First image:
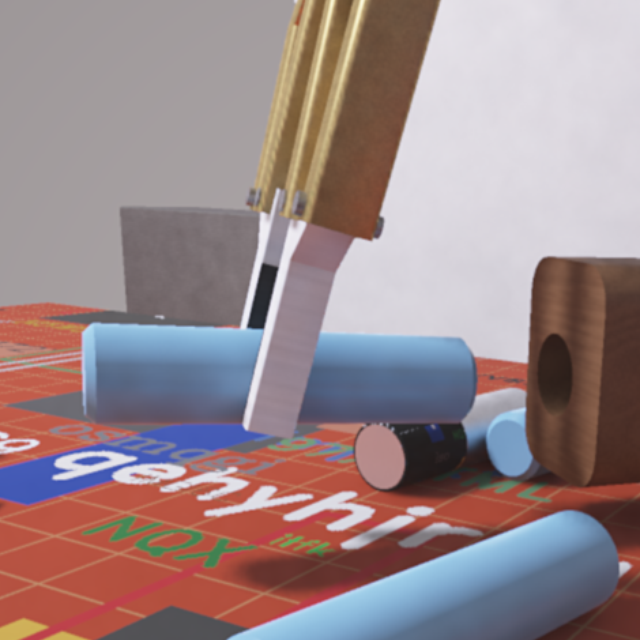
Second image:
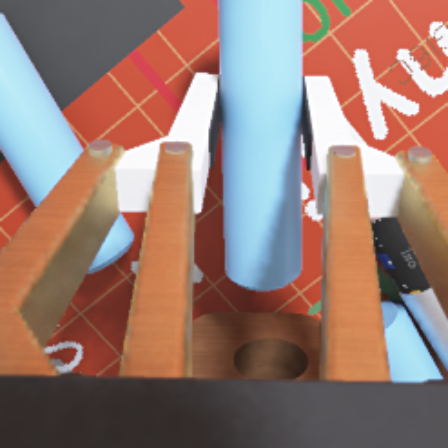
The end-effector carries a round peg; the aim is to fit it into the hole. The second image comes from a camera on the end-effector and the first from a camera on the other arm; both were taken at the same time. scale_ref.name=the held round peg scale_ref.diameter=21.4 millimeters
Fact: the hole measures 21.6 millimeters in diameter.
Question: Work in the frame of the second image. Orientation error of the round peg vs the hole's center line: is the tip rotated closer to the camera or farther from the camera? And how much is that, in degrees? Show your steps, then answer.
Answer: If it were straight, the round peg would be seen about 64° from end-on
It's seen about 61° from end-on
Its back end leans 64 - 61 = 3° closer to the camera, so its tip points farther from the camera
Answer: 3 degrees farther
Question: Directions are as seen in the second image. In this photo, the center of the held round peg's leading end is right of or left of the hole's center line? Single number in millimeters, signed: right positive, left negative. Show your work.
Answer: Tip at [263, 274], hole at [270, 359]
Gap along the axis ≈ 26.1 mm
Pushed straight in, it lands at [261, 359]
Its miss has a component of 9.4 px left
Scale that way ≈ 3.47 px/mm
Offset = 9.4 / 3.47 = 2.7 mm
Answer: -2.7
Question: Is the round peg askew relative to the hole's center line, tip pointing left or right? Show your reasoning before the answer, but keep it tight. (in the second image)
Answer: Tip at [263, 274]
50 mm back along its center line: [261, 100]
If it were straight, that would be at [267, 99]
The difference has a component of 6.0 px left
At about 3.77 px/mm, that's 6.0 / 3.77 = 1.6 mm
Its back end leans asin(1.6 / 50) = 2° that way, so its tip points right
Answer: right
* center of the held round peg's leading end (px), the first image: [463, 380]
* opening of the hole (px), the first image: [554, 375]
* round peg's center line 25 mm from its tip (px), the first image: [366, 378]
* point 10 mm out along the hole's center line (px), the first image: [519, 376]
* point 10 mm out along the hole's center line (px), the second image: [271, 327]
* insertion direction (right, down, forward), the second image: [-0.02, 0.99, 0.16]
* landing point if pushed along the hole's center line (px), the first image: [558, 377]
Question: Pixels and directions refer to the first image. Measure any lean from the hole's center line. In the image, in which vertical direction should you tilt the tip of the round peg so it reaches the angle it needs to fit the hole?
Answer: Up
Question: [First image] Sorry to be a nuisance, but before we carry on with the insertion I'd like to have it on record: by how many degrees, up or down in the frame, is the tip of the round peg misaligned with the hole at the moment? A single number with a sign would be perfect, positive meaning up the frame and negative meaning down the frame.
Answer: -3°
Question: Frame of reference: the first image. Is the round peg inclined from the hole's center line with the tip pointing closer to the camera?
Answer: no
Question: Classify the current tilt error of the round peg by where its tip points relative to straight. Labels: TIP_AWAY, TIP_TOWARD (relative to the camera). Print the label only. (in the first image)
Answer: TIP_AWAY
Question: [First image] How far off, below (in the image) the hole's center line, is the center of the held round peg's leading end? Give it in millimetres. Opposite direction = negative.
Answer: 0.6
